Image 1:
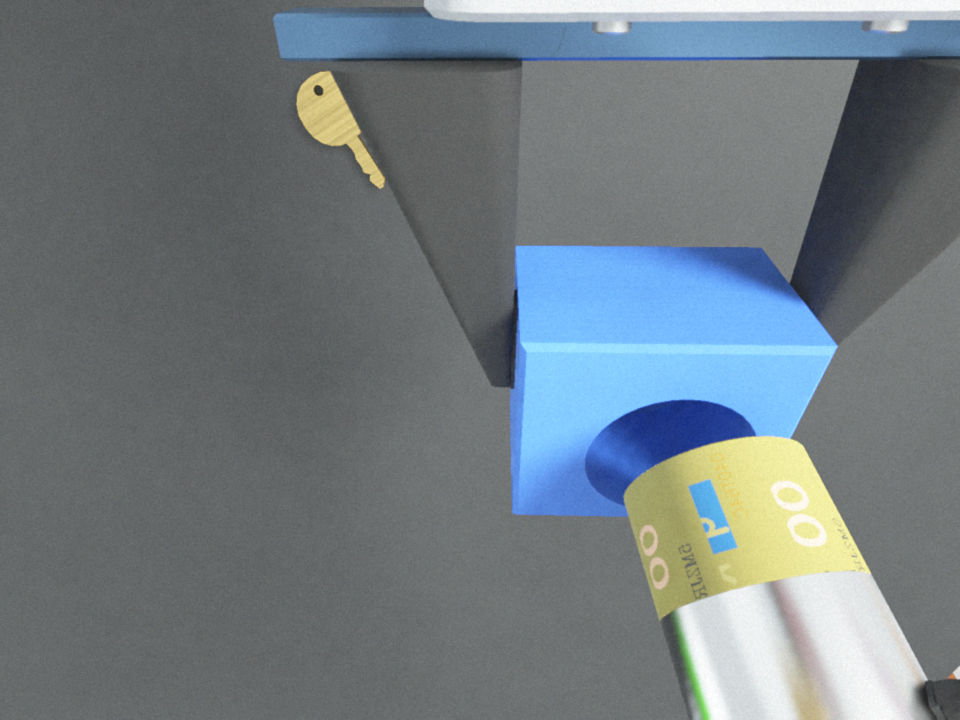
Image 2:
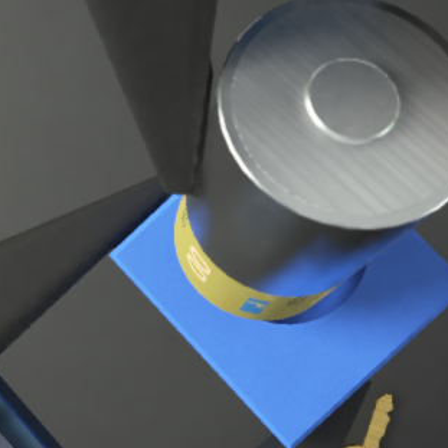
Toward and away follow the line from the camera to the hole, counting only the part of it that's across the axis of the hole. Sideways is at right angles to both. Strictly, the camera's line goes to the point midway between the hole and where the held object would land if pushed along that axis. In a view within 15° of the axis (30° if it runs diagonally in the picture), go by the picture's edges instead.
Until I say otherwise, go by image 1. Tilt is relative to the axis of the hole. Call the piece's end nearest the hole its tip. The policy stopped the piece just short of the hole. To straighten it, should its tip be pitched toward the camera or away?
Its tip should be pitched away from the camera.

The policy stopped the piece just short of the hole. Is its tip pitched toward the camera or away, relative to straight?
Its tip is pitched toward the camera.

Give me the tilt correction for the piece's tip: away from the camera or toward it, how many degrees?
Away from the camera, 17°

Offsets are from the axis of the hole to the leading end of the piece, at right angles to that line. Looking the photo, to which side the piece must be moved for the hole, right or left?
Left

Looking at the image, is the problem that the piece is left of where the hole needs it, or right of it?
It's right of it.

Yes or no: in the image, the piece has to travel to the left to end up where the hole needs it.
Yes

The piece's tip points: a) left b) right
a

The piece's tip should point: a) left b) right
b

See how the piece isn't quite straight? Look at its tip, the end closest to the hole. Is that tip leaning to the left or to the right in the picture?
Left

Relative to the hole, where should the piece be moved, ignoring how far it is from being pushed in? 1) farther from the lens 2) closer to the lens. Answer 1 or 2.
1

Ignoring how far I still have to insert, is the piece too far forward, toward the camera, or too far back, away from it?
It's too far forward.

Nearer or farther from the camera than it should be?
nearer
